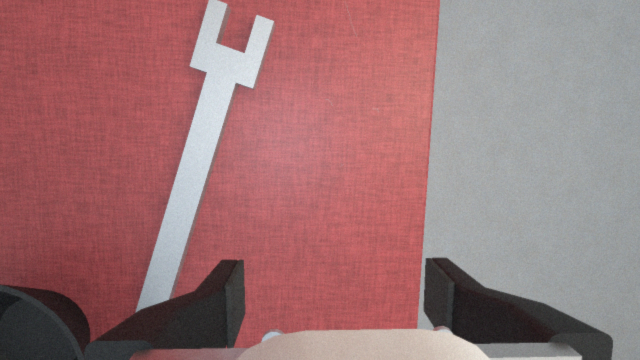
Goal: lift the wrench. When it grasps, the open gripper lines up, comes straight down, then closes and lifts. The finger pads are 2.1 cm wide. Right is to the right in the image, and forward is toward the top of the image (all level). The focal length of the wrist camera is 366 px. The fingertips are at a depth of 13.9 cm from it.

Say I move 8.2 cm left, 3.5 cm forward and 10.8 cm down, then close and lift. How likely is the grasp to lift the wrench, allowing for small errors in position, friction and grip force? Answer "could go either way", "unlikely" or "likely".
likely

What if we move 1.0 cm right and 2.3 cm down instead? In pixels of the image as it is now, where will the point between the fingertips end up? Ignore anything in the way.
[353, 263]

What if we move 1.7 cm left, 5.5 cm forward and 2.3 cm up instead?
[285, 140]

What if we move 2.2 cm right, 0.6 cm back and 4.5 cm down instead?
[372, 259]

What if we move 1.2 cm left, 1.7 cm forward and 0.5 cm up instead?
[302, 246]
